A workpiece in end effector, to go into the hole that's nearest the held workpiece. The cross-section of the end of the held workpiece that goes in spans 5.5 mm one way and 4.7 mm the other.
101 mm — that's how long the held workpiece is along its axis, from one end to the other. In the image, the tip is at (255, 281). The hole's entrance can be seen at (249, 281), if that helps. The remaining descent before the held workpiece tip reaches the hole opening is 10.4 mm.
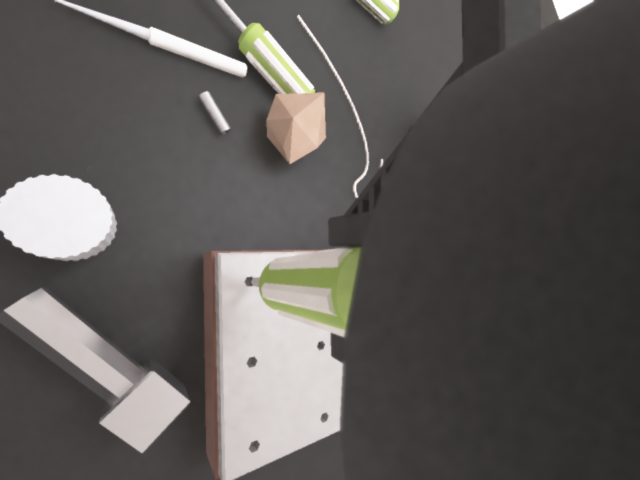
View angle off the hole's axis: 17.8 degrees
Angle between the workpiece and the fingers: 4.9 degrees
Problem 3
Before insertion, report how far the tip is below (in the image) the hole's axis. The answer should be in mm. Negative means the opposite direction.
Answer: -0.1
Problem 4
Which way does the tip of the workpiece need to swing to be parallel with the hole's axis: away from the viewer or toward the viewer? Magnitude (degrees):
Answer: 2.3 degrees toward
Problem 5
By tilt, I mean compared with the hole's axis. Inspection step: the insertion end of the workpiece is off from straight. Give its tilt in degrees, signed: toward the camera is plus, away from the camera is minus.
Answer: -2.3°
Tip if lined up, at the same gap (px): (255, 281)
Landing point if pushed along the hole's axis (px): (249, 281)
